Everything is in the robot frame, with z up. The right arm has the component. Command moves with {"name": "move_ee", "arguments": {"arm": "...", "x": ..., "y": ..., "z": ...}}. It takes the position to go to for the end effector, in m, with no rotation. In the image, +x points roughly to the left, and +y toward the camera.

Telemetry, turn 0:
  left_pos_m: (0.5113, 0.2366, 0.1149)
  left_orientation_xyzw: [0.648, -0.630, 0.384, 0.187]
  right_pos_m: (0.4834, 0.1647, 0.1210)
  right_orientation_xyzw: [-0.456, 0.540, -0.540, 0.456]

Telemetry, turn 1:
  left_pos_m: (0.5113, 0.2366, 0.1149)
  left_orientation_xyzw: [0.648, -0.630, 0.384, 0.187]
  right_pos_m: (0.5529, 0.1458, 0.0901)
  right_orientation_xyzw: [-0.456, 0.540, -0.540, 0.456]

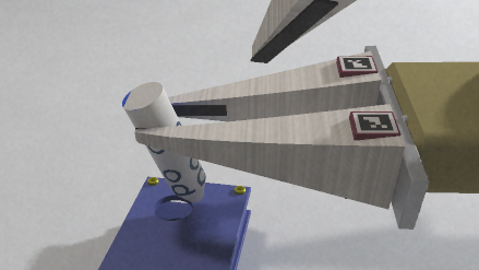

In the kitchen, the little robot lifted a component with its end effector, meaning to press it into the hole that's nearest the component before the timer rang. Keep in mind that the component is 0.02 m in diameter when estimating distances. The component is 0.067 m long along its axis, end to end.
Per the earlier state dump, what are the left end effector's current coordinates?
(0.5113, 0.2366, 0.1149)
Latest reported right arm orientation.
[-0.456, 0.540, -0.540, 0.456]
